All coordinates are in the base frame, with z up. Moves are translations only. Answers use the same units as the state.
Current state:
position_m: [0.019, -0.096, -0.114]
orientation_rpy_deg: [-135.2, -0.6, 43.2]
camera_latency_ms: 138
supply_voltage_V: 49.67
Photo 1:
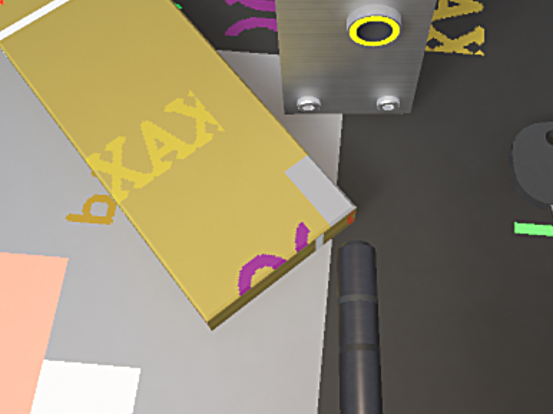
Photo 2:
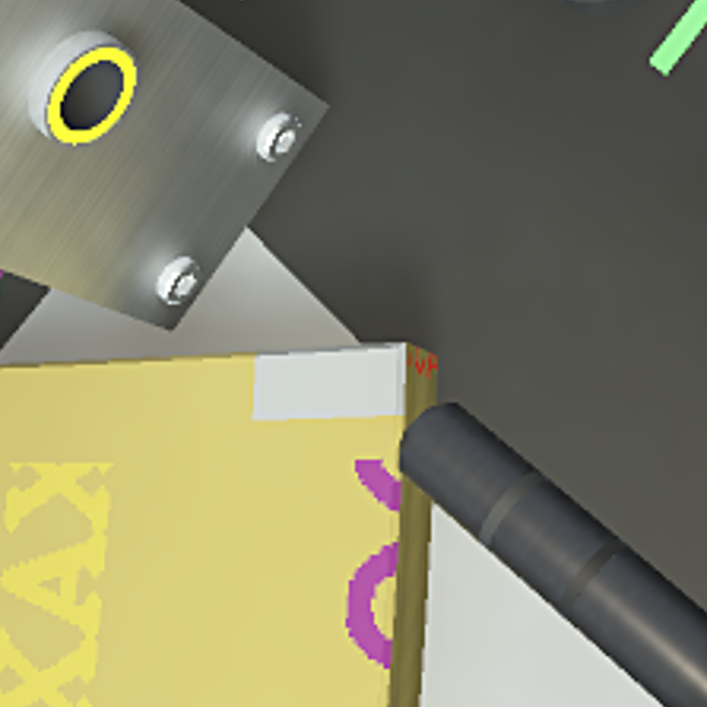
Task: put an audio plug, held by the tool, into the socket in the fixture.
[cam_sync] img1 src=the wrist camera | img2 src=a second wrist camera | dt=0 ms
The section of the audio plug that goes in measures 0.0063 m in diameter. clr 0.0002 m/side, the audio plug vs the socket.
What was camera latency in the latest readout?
138 ms
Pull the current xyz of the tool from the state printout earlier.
[0.019, -0.096, -0.114]
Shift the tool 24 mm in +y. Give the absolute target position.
[0.019, -0.072, -0.114]
